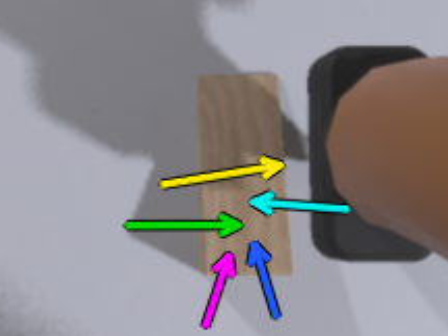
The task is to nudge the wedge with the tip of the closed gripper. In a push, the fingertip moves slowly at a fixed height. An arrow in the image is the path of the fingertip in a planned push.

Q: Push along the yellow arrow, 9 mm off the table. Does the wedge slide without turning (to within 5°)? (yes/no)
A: no
